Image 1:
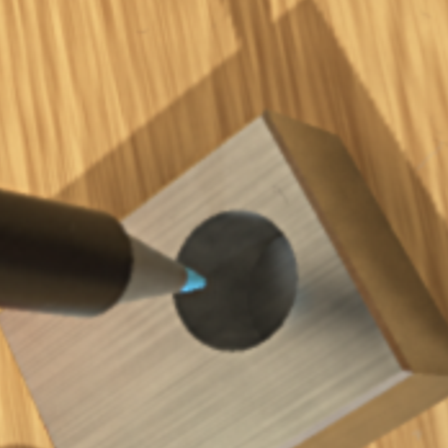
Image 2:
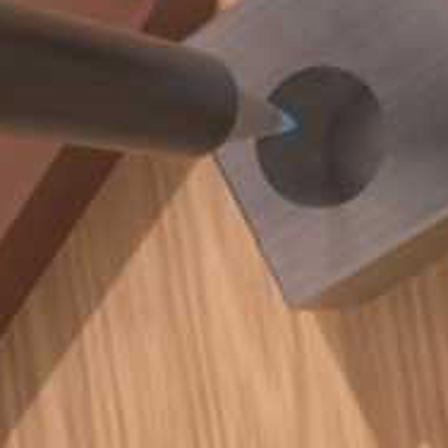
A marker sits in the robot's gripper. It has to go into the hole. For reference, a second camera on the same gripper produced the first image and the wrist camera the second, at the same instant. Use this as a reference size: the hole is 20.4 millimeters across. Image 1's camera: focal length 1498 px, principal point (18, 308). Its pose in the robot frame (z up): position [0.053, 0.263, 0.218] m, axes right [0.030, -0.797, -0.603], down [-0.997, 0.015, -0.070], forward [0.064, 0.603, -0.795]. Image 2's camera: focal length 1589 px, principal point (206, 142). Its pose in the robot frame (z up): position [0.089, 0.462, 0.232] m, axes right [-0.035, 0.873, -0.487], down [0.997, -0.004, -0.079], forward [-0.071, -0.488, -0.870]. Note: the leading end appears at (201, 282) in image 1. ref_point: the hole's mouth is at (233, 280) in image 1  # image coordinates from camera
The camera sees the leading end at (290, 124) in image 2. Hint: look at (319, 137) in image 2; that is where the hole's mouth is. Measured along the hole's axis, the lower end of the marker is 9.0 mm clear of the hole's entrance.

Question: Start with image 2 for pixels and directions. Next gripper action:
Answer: It's lined up and straight, so slide it straight in.
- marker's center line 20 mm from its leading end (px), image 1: (121, 269)
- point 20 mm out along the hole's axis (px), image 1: (158, 267)
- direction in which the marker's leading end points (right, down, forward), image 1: [0.60, 0.07, 0.80]
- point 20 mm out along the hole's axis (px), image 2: (253, 124)
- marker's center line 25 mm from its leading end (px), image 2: (200, 106)
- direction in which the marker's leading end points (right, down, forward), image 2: [0.49, 0.08, 0.87]
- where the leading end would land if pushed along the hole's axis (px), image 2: (319, 130)
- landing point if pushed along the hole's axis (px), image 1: (233, 287)
